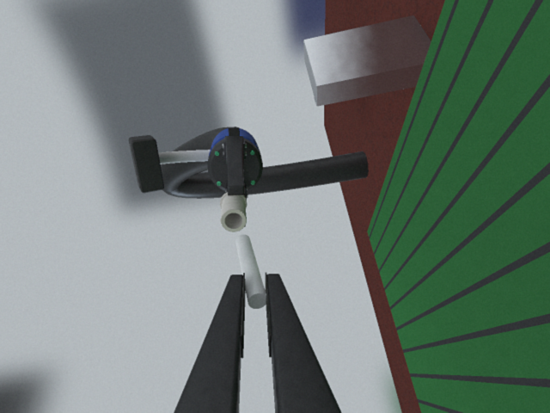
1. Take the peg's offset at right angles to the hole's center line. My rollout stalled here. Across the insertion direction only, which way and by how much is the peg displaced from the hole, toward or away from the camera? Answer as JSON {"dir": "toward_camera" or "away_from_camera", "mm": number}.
{"dir": "away_from_camera", "mm": 7.7}
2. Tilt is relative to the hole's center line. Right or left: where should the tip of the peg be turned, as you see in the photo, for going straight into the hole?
right
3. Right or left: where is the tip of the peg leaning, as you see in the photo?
left
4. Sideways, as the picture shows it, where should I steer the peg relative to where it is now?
Further left
